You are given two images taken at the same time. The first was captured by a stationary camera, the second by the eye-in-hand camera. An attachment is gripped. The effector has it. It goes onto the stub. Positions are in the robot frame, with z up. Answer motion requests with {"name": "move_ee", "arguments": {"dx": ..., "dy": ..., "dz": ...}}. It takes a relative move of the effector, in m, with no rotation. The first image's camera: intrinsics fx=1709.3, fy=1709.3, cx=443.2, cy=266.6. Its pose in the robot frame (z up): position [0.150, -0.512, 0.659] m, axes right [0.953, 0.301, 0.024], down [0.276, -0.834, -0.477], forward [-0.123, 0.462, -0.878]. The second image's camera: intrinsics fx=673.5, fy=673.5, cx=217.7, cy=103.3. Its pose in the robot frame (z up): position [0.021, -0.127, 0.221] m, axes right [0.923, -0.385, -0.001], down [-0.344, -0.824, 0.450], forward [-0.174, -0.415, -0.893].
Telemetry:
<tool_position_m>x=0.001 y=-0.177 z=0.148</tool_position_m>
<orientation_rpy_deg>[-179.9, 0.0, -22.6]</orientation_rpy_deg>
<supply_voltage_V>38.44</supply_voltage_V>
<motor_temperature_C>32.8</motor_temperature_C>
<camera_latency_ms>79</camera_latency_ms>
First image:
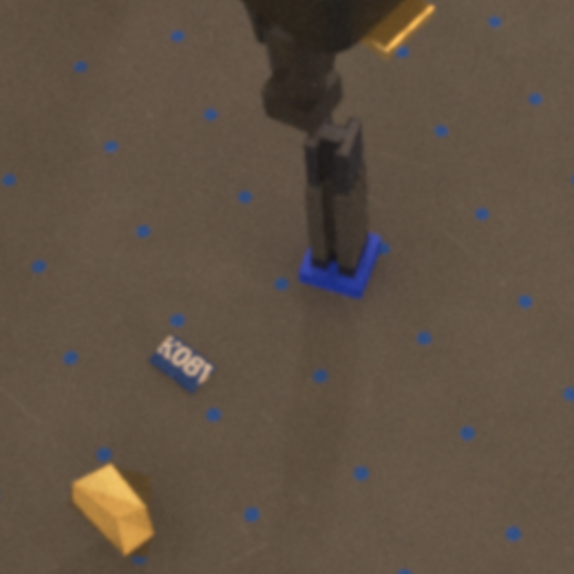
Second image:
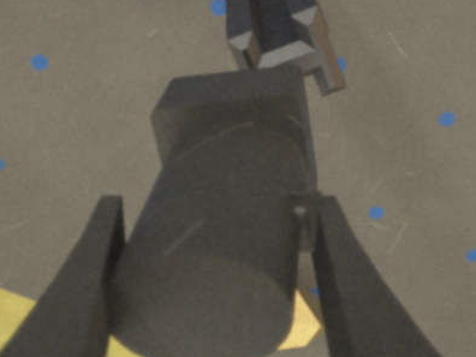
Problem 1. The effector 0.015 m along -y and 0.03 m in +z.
{"name": "move_ee", "arguments": {"dx": 0.000, "dy": -0.015, "dz": 0.030}}
